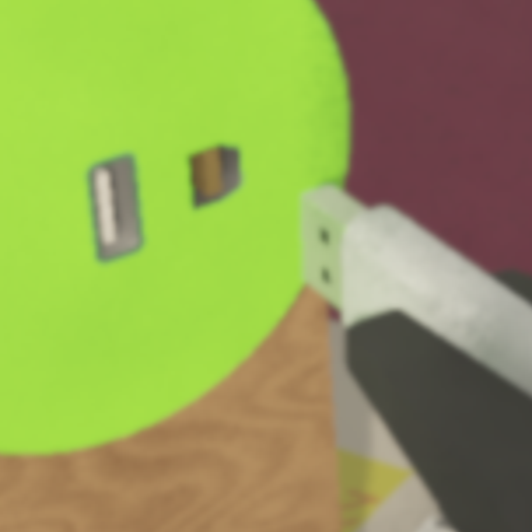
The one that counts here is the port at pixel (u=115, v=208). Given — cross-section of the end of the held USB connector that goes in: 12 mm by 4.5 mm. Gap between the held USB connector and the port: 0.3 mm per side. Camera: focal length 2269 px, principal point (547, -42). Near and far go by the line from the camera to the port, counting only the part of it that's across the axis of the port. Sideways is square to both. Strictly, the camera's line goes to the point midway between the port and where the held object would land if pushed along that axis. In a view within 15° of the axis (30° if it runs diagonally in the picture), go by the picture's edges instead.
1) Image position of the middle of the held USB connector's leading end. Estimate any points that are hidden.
(316, 231)

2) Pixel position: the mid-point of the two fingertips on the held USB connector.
(424, 311)

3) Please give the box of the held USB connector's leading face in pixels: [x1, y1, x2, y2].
[299, 183, 333, 280]

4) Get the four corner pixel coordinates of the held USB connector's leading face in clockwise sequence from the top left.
(299, 193), (331, 183), (333, 269), (302, 280)

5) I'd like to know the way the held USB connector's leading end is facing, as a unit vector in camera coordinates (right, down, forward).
[-0.60, -0.30, 0.74]

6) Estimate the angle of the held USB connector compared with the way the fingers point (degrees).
0.0

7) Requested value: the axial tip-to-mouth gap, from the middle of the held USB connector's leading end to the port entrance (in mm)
20.2

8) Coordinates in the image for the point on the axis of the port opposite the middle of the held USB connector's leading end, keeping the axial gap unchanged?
(194, 274)

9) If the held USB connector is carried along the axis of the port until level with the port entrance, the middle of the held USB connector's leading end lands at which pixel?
(234, 170)

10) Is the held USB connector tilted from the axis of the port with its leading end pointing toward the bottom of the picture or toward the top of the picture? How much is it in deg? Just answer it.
0.0°

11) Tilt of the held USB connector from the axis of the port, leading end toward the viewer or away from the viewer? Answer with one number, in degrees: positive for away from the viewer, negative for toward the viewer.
0.0

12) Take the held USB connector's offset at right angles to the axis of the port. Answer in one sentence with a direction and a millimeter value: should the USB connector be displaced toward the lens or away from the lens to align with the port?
It should be displaced 10.8 mm toward the lens.

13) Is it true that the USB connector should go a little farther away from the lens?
No
